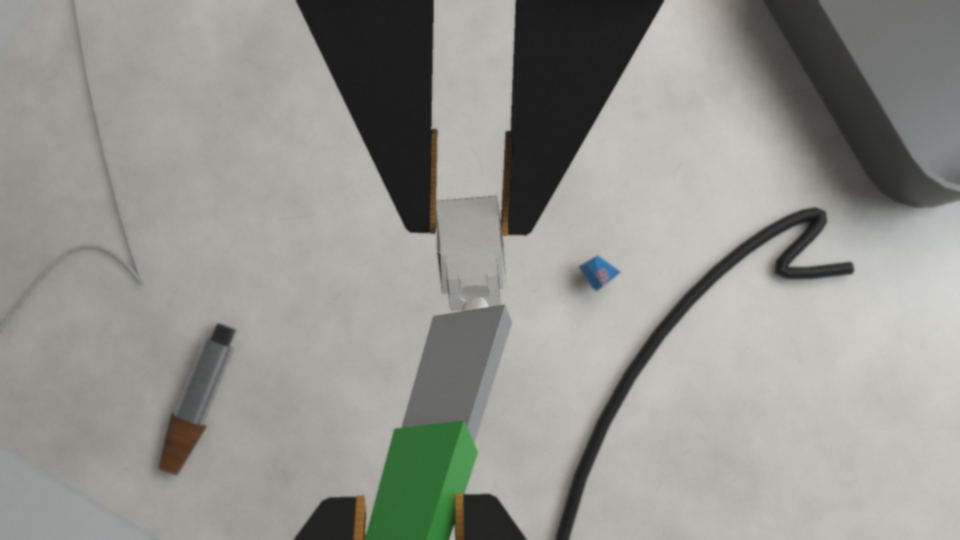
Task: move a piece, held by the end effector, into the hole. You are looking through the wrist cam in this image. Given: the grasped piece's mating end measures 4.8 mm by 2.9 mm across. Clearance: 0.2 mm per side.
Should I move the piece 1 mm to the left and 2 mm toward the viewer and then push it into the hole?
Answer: Not yet. Tilt the piece's rear end 13° to the right and 4° away from the viewer, pivoting on its tip. Turn it 15° clockwise, as seen from its rear end. Then make that move, and slide it straight in.
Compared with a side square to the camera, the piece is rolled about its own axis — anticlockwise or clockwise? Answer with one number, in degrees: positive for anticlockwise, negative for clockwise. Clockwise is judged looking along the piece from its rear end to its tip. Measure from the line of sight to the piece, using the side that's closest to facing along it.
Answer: 32
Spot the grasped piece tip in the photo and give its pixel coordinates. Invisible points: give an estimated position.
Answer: (477, 301)
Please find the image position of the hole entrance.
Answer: (474, 293)
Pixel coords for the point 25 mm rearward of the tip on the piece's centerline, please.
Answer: (449, 395)
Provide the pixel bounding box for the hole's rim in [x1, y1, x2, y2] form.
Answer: [459, 286, 488, 300]
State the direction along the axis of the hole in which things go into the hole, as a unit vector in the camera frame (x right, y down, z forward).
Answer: [-0.05, -0.61, 0.79]
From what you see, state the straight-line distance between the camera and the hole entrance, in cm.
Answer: 15.8 cm
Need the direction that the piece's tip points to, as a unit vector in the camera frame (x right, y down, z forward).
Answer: [0.18, -0.56, 0.81]
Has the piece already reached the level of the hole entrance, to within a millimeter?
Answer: Yes
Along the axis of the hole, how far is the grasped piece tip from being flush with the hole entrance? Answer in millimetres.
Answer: 0 mm
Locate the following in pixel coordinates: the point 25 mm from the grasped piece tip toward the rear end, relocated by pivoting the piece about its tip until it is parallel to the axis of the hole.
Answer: (485, 403)
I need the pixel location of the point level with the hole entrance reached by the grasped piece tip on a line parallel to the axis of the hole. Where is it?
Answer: (477, 299)
